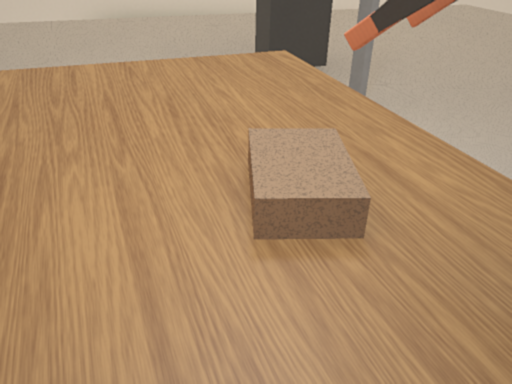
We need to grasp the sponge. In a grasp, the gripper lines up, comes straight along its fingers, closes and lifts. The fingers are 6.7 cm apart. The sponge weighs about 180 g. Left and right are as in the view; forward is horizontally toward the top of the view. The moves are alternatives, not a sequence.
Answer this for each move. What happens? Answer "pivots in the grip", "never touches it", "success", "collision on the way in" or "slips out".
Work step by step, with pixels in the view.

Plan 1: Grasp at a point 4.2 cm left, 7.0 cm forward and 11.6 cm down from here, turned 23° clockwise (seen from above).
Open fingertips: (246, 175) and (318, 157)
Their height above the table: 0.9 cm
Way in: a finger hits the sponge at (262, 170).
Answer: collision on the way in

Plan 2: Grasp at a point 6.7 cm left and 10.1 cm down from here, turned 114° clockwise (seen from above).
Open fingertips: (228, 172) and (279, 221)
Their height above the table: 2.4 cm
Way in: clear.
The fingers overlap it by 0.8 cm from their tips.
They meet a corner or a slope.
That's too steep for friction to hold.
Answer: slips out
